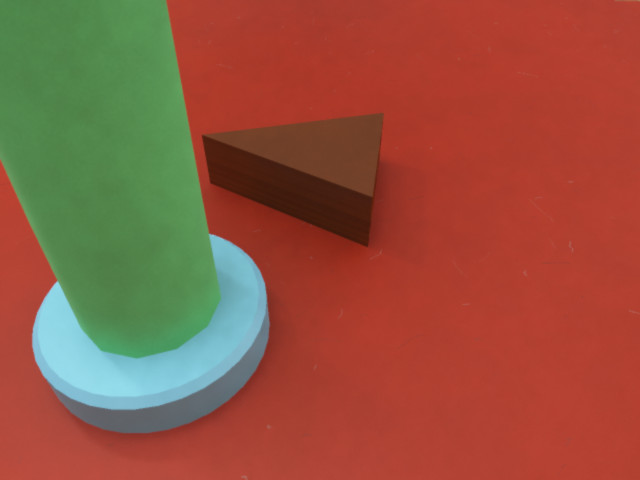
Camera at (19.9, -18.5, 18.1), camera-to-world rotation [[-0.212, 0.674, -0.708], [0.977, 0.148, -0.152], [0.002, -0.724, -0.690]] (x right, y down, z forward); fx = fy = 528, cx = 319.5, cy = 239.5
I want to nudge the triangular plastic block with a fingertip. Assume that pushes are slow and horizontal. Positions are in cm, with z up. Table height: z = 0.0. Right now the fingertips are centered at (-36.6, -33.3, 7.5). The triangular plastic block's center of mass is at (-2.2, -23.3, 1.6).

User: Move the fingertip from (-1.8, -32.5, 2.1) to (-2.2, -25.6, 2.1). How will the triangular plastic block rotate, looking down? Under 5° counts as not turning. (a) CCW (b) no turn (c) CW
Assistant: b
